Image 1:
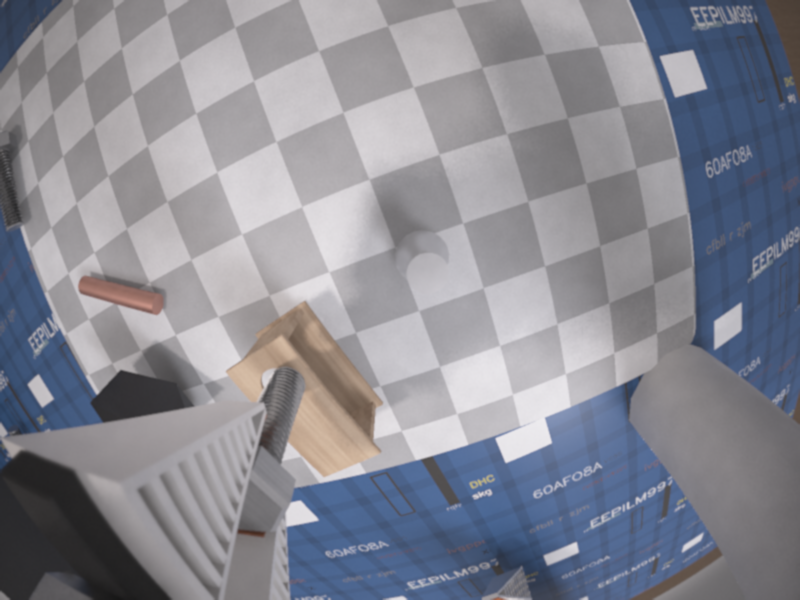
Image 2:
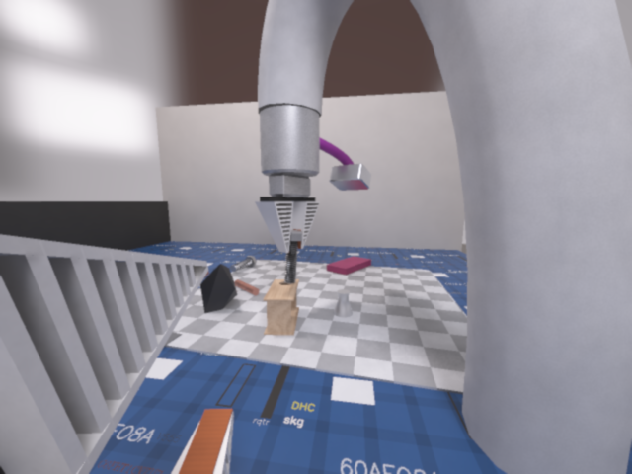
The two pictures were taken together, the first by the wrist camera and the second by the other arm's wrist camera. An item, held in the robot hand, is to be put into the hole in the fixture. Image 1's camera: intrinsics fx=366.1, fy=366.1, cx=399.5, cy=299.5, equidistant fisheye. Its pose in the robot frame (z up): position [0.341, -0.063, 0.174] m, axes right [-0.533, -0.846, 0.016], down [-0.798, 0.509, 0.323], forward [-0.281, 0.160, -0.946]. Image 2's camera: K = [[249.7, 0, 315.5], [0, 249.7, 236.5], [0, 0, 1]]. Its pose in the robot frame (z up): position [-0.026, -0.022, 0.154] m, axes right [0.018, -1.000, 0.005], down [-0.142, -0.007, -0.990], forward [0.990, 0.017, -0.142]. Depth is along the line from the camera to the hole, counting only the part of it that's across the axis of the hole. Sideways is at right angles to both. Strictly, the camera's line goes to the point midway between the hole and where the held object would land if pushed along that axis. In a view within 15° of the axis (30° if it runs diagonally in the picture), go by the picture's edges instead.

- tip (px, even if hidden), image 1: [287, 382]
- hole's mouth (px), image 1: [278, 385]
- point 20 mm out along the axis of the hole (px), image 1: [265, 412]
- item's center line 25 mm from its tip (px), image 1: [274, 415]
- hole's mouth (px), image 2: [285, 283]
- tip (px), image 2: [290, 282]
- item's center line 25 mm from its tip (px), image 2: [291, 264]
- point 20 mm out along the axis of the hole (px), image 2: [285, 269]
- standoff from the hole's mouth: 1.6 mm
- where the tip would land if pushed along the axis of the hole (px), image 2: [290, 283]
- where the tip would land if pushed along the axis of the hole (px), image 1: [288, 380]
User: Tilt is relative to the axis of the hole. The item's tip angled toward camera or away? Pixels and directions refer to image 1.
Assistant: away
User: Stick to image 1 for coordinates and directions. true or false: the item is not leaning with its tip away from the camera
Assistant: false
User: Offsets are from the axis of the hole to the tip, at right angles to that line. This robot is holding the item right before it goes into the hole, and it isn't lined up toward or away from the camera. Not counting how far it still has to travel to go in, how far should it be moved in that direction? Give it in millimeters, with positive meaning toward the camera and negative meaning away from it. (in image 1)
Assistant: -5.0 mm
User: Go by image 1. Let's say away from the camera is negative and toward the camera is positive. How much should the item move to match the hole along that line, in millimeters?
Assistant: -5.0 mm
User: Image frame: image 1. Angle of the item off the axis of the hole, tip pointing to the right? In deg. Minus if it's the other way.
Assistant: -1.2
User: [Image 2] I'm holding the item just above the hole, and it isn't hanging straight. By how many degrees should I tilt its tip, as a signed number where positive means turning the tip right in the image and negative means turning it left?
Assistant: 3.7°
